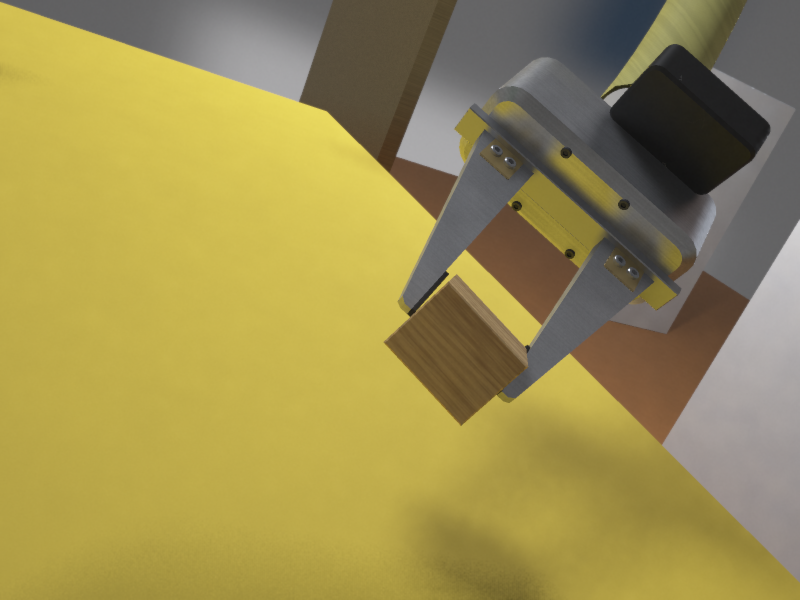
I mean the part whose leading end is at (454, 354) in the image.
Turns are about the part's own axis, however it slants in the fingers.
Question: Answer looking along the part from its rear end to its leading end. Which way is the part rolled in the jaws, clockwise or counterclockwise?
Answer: counterclockwise
